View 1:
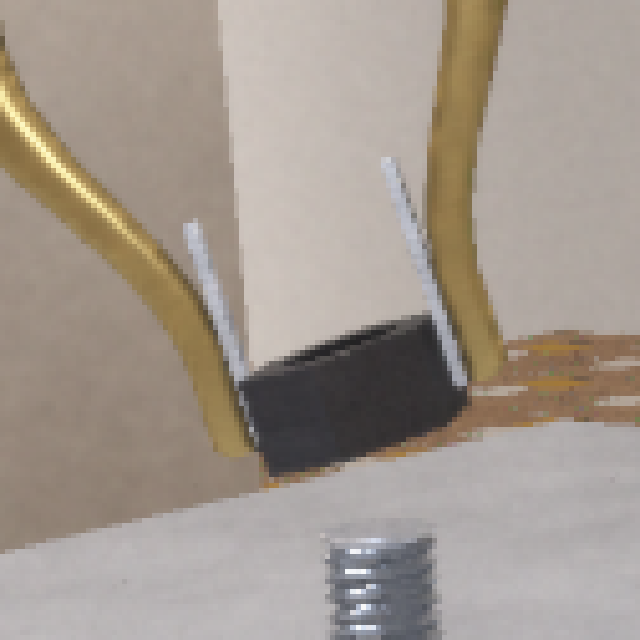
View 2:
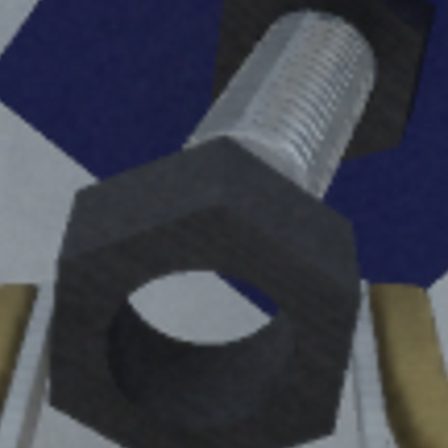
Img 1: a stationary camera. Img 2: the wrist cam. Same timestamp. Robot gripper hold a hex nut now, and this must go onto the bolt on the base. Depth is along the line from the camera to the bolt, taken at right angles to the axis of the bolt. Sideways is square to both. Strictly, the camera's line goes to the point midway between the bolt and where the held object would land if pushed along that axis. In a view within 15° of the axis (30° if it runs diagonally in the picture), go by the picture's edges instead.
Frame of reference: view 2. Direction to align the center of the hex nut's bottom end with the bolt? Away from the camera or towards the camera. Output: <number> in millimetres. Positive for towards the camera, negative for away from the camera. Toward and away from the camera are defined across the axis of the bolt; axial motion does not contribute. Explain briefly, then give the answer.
View 2: leading end at (206, 272), bolt at (237, 201)
View 1: leading end at (371, 441), bolt at (377, 528)
Let g be the gap along the axis, d the offset away from view 2's camera, and s the offset to the right in view 2
s ≈ 1.1 mm
In view 2 it looks 9.3 mm out along the axis: 0.51 g + 0.86 d - 0.01 s = 9.3
In view 1 it looks 14.6 mm out along the axis: 0.98 g + 0.15 d + 0.1 s = 14.6
Solving: g = 14.4 mm, d = 2.3 mm
Answer: +2.3
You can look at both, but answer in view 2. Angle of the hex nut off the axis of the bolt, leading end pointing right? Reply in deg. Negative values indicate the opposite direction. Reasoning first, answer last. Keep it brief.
Leading end at (206, 272)
10 mm back along its center line: (203, 317)
If it were straight, that would be at (182, 315)
The difference has a component of 19.5 px right
At about 8.87 px/mm, that's 19.5 / 8.87 = 2.2 mm
Its rear end leans asin(2.2 / 10) = 13° that way, so its leading end points left
Answer: -13
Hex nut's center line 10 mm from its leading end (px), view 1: (352, 385)
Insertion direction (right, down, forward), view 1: [0.08, 0.99, 0.13]
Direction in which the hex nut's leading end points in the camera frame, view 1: [0.32, 0.94, 0.09]
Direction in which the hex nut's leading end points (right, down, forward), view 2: [0.00, -0.52, 0.85]
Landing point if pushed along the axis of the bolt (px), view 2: (237, 219)
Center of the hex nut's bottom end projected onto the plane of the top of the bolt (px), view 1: (379, 525)
